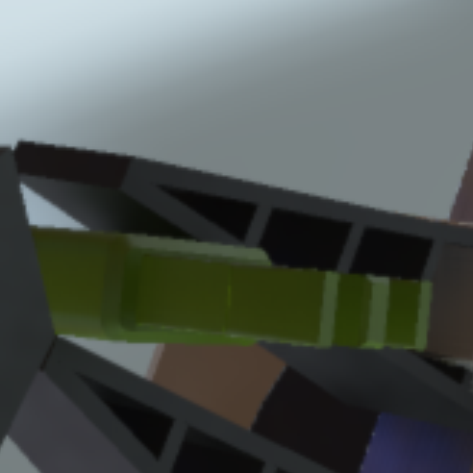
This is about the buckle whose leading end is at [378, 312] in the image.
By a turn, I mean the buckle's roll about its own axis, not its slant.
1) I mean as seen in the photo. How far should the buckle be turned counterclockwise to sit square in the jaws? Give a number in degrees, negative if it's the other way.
-19
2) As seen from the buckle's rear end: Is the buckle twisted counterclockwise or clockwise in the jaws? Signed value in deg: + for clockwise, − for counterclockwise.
19
